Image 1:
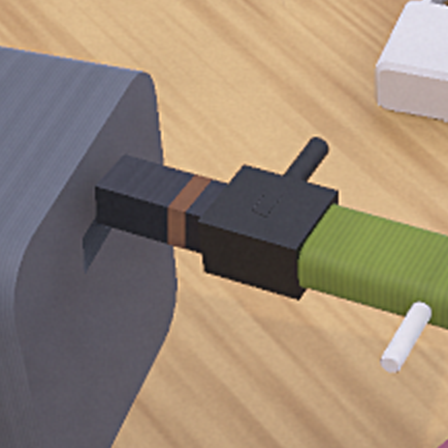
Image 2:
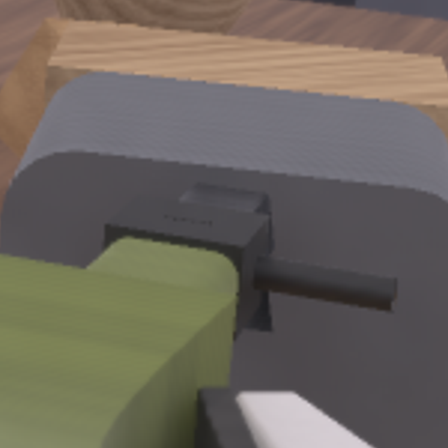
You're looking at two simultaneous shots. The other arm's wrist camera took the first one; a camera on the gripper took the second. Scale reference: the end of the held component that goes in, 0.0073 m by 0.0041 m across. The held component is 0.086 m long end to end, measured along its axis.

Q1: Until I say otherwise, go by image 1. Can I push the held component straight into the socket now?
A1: No. Swing the held component's back end 5 degrees up in the image and 8 degrees away from the camera, pivoting on its tip. Move the held component 5.3 mm down in the image and 5.5 mm away from the camera. Then slide it straight in.

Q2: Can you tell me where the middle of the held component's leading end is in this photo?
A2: (111, 185)

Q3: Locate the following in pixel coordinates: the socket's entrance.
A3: (96, 235)

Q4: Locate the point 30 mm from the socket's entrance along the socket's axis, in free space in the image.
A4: (373, 288)

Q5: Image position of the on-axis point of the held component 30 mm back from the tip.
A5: (384, 263)

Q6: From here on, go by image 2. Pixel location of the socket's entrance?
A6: (226, 299)

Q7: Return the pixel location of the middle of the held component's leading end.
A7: (230, 213)

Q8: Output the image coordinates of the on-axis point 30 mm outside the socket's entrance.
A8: (215, 430)

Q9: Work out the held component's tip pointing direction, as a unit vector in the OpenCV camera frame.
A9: [0.37, -0.09, 0.92]

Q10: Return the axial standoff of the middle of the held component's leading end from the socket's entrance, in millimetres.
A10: 2.7 mm

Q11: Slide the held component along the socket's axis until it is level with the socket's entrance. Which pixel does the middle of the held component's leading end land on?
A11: (231, 204)

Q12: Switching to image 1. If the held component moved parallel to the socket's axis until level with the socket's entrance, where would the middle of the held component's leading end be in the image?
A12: (85, 180)

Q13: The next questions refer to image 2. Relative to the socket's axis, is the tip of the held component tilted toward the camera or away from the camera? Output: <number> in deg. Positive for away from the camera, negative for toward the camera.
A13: 2

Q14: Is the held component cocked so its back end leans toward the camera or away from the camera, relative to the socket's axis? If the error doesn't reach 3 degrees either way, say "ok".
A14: ok
